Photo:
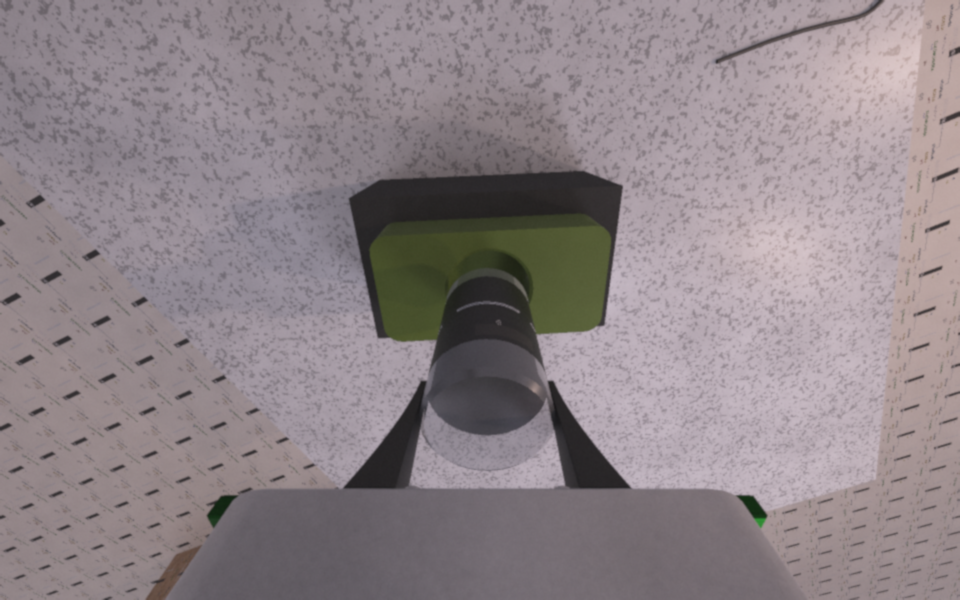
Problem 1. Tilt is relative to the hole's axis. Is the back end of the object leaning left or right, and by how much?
Left, 3°
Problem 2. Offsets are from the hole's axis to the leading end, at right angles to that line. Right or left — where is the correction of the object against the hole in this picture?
Right
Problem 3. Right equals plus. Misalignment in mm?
-2.2 mm
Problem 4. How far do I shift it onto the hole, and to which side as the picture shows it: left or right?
2.2 mm to the right
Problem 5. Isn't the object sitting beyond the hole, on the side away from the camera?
No
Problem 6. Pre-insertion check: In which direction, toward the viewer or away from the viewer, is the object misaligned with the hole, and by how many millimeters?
Toward the viewer, 2.8 mm
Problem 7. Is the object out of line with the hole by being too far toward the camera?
Yes
